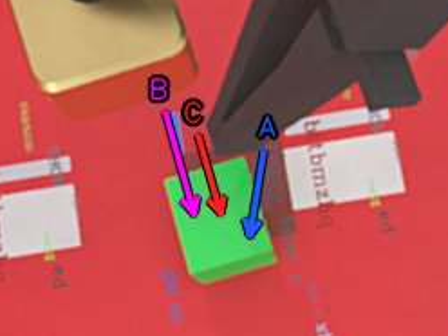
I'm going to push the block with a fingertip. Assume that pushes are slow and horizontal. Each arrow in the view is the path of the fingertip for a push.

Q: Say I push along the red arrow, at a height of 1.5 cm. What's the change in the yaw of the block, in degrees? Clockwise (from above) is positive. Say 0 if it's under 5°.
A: 0
